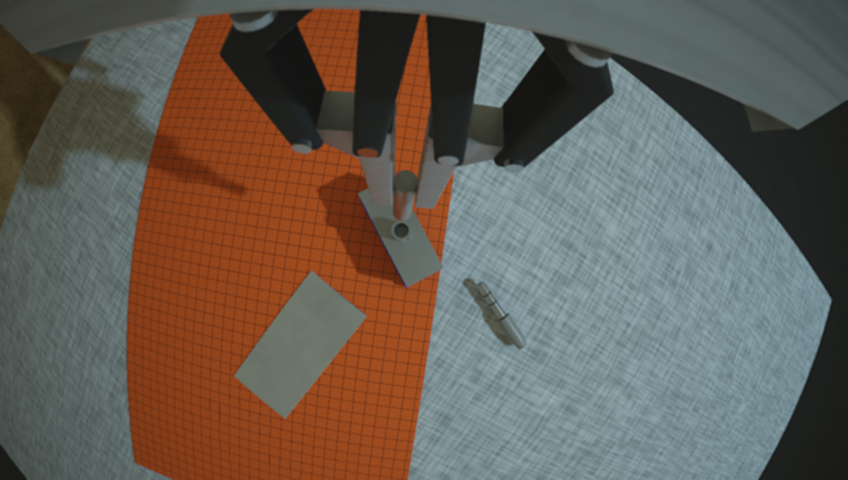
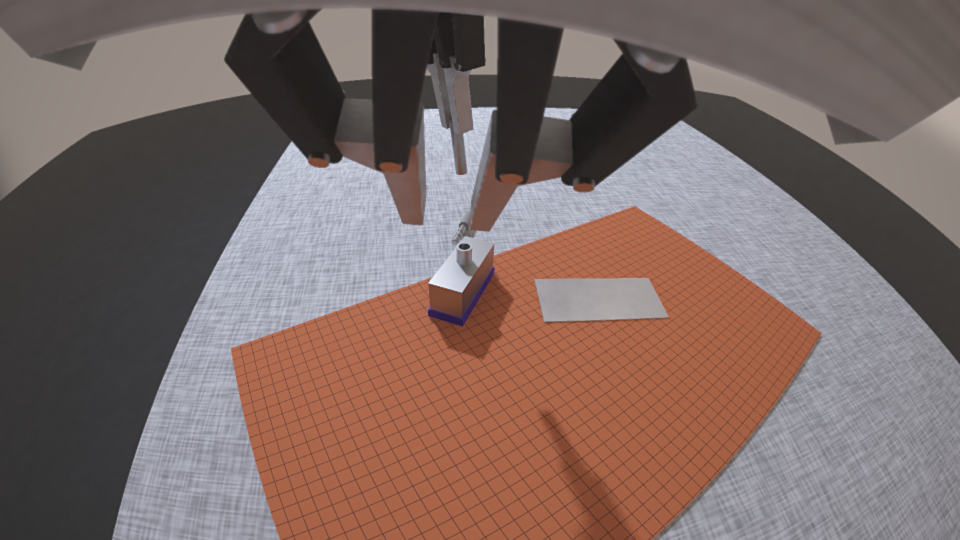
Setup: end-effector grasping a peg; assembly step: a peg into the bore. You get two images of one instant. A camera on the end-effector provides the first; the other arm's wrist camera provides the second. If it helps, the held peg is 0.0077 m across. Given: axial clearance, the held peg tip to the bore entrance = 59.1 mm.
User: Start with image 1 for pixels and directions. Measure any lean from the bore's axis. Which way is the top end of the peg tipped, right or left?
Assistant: It's tipped right.
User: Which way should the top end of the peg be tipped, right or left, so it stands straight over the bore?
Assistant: It should be tipped left.
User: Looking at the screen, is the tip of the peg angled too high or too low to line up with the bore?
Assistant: Too low
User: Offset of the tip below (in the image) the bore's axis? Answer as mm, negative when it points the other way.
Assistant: -2.6
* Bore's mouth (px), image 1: [401, 230]
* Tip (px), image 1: [401, 212]
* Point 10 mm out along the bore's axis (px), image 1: [401, 228]
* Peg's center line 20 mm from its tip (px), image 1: [403, 198]
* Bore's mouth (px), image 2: [464, 246]
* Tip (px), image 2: [461, 172]
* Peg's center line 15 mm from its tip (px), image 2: [459, 151]
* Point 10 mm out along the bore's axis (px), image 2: [464, 234]
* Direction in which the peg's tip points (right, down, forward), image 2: [0.10, 0.76, 0.64]
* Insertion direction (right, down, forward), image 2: [-0.01, 0.80, 0.60]
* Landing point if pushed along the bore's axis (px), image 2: [461, 247]
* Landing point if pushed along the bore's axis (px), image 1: [401, 225]
